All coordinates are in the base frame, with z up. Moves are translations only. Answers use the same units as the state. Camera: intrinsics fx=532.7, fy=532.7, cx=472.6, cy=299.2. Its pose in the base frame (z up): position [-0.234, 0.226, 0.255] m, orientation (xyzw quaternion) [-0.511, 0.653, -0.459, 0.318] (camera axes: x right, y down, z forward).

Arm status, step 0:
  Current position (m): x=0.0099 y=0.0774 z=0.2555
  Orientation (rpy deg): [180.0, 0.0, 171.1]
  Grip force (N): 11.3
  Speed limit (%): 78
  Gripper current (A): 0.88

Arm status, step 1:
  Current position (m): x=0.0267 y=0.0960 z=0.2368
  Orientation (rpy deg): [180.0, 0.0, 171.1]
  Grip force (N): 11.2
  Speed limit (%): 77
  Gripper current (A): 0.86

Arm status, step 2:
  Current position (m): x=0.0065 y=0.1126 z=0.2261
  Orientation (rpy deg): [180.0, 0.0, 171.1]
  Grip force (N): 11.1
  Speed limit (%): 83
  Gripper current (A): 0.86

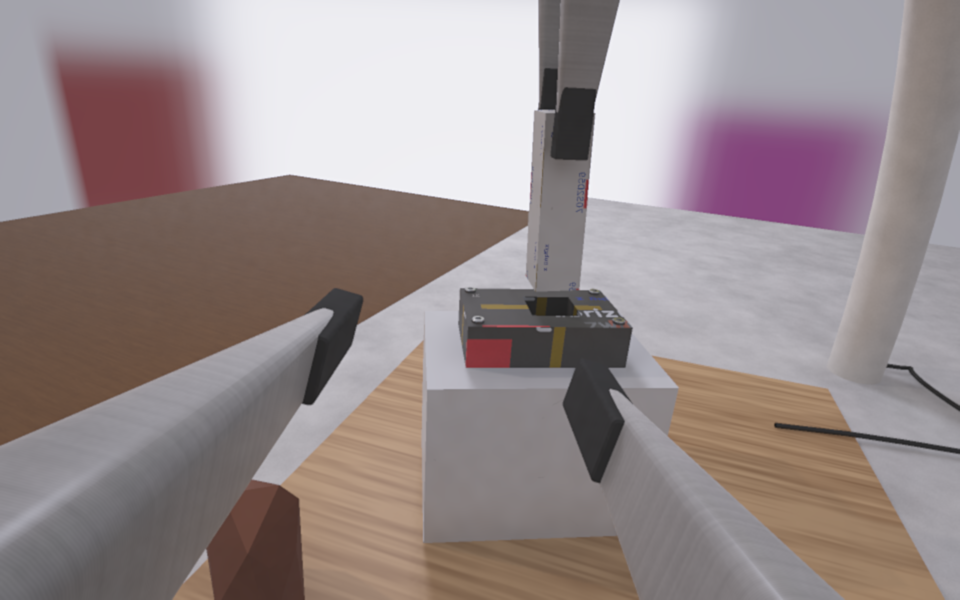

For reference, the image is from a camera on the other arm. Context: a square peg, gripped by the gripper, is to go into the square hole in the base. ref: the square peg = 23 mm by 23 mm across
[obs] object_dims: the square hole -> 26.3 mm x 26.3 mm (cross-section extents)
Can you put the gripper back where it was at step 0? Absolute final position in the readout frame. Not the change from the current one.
x=0.0099 y=0.0774 z=0.2555
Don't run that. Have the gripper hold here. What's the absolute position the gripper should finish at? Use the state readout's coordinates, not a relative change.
x=0.0065 y=0.1126 z=0.2261
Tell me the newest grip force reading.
11.1 N
